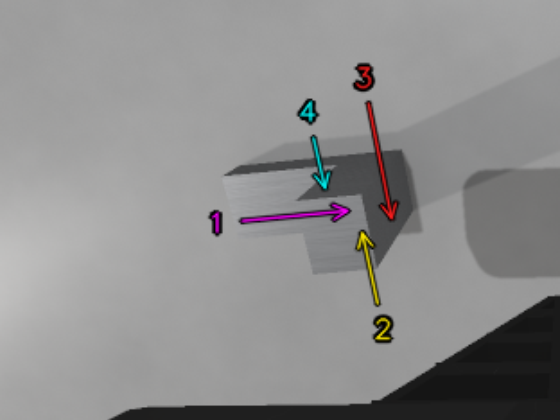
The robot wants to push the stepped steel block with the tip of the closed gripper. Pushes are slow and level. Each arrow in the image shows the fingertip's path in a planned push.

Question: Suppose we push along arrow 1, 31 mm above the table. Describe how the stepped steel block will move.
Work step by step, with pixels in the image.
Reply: The push goes from [241, 220] to [347, 210].
In the image, it goes mostly right.
The center of mass is at [336, 202]. Projected to the push's height, it's at [326, 212].
The push's line passes through the center of mass.
Pushing right, through the center of mass, slides it with almost no turn.
Answer: It slides along with almost no turn.
